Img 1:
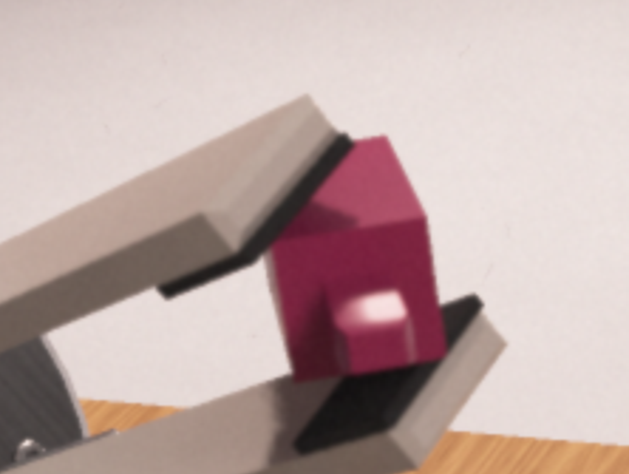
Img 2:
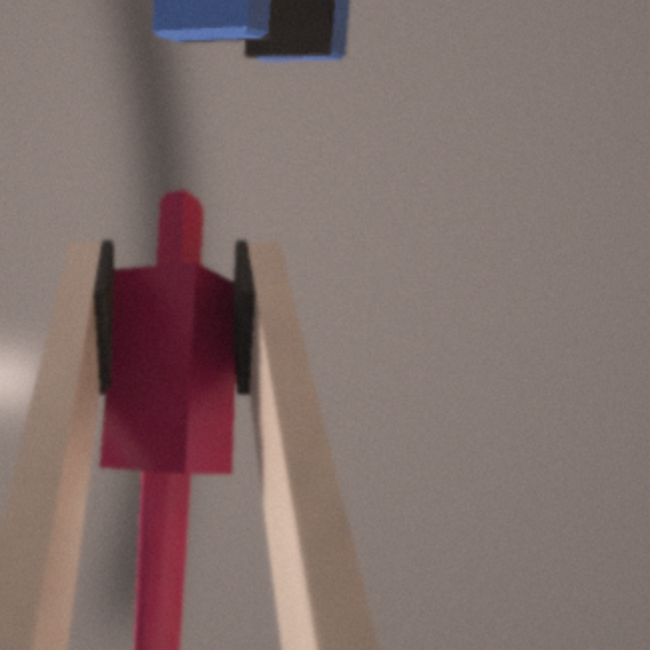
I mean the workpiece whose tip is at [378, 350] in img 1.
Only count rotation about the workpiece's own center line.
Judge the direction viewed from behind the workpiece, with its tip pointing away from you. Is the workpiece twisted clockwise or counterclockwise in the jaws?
Counterclockwise
